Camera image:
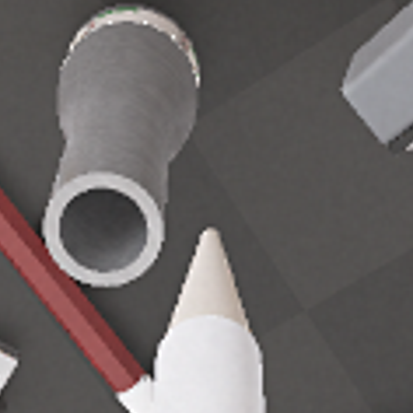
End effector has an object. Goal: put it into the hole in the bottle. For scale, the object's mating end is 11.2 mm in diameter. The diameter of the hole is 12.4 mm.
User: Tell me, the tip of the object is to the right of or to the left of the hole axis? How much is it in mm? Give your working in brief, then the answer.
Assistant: Tip at (210, 236), hole at (103, 230)
Gap along the axis ≈ 2.2 mm
Pushed straight in, it lands at (210, 230)
Its miss has a component of 106.5 px right
Scale that way ≈ 7.21 px/mm
Offset = 106.5 / 7.21 = 14.8 mm
=> right, 14.8 mm
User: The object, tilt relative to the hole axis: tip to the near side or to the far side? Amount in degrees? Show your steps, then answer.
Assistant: If it were straight, the object would be seen about 20° from end-on
It's seen about 23° from end-on
Its rear end leans 23 - 20 = 3° to the far side, so its tip points to the near side
=> near side, 3 deg
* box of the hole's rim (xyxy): [59, 187, 147, 272]
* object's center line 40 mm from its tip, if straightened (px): (210, 361)
